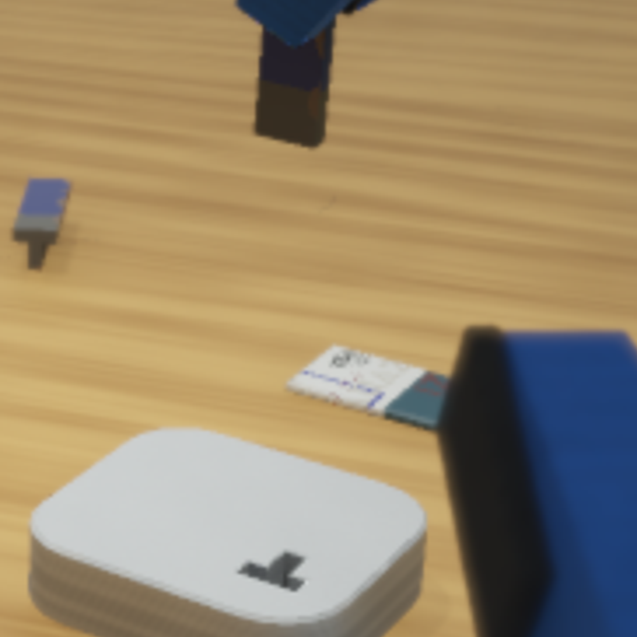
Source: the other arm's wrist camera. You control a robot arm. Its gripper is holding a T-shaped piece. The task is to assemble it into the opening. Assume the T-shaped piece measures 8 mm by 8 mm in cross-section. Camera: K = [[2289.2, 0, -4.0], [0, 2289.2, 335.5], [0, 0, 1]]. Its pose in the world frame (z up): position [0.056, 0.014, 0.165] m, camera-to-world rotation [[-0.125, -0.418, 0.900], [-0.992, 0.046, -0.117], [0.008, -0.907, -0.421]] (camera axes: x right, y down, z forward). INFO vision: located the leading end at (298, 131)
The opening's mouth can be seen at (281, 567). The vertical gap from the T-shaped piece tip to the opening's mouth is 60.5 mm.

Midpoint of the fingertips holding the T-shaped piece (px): (305, 7)
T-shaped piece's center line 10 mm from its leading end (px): (305, 52)
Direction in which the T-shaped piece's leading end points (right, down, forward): [-0.02, 0.89, 0.46]
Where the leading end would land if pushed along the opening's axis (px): (269, 567)
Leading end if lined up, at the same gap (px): (311, 131)
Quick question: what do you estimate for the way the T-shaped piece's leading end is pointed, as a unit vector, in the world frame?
[0.04, 0.01, -1.00]
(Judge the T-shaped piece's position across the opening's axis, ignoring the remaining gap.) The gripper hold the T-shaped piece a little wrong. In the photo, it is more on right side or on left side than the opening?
Left side
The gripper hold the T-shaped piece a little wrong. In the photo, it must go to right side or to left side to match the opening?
Right side
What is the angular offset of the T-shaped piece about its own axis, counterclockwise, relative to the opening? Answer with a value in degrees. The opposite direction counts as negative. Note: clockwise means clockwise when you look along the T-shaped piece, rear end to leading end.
2
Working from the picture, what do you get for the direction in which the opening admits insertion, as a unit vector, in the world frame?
[0.00, 0.00, -1.00]
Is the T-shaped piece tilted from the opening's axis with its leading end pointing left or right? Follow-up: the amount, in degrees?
Left, 1°
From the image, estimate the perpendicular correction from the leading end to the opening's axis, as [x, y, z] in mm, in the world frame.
[-0.1, -1.6, 0.0]
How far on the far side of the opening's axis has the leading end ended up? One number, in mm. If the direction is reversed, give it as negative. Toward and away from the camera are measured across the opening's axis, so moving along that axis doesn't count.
-0.3
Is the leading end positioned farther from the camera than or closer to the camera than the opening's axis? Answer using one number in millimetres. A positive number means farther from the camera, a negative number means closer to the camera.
-0.3
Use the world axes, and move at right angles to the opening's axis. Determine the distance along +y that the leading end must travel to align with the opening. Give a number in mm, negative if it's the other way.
-1.6
